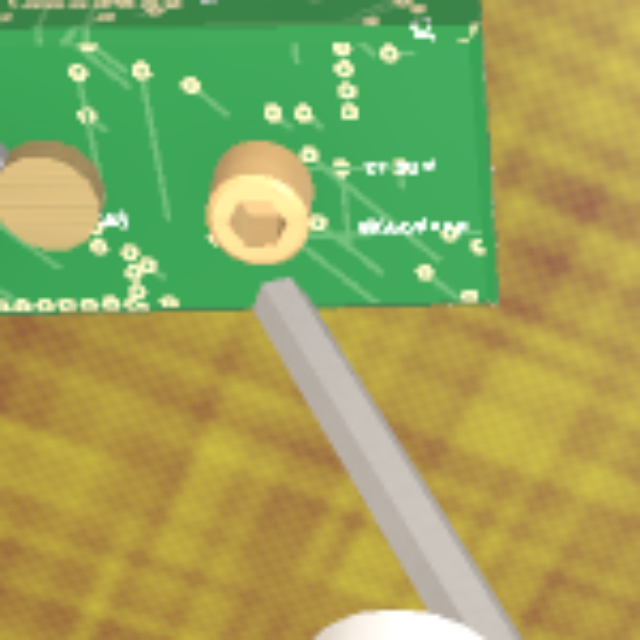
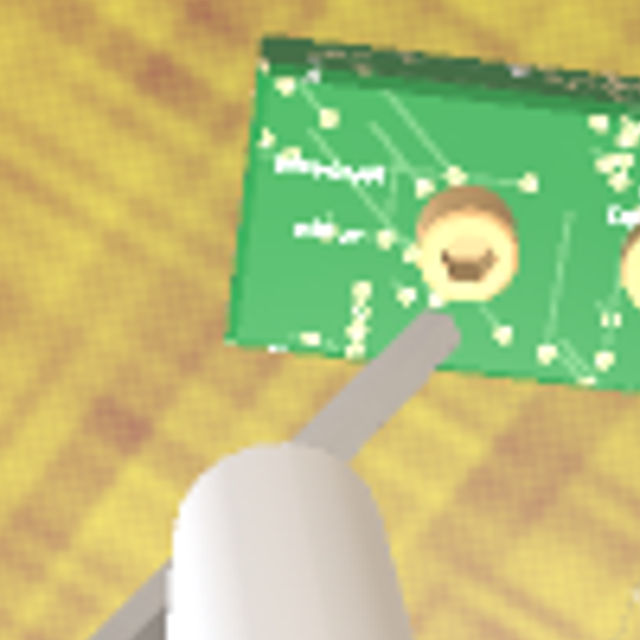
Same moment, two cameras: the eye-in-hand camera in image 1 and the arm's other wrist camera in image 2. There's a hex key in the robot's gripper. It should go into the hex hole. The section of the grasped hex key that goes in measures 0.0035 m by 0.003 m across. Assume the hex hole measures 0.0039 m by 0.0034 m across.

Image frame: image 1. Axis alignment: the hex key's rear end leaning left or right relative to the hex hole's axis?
right
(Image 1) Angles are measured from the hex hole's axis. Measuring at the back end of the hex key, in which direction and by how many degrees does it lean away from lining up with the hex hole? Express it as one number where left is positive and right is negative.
-19°
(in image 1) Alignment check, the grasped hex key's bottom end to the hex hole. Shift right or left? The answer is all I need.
left
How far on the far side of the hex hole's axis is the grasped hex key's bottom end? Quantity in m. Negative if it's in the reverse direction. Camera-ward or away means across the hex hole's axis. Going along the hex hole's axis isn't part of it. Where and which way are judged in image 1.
-0.0015
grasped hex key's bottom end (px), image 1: (279, 300)
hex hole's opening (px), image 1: (257, 223)
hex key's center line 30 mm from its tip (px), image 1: (440, 568)
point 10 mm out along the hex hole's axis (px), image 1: (244, 300)
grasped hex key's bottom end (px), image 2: (436, 333)
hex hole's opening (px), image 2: (469, 258)
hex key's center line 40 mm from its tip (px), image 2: (189, 583)
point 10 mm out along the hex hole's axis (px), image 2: (475, 315)
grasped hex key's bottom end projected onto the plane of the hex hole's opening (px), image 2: (431, 266)
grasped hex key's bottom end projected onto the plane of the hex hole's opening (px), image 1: (292, 210)
